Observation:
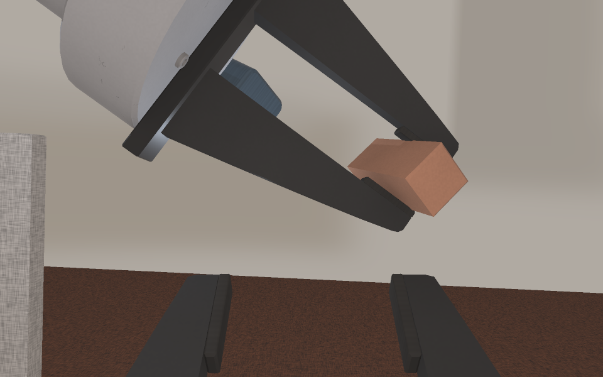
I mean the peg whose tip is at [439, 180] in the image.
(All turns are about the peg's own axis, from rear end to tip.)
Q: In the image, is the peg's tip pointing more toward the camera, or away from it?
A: Toward
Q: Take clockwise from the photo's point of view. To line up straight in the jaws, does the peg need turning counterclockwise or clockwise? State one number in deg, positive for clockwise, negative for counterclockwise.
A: -11
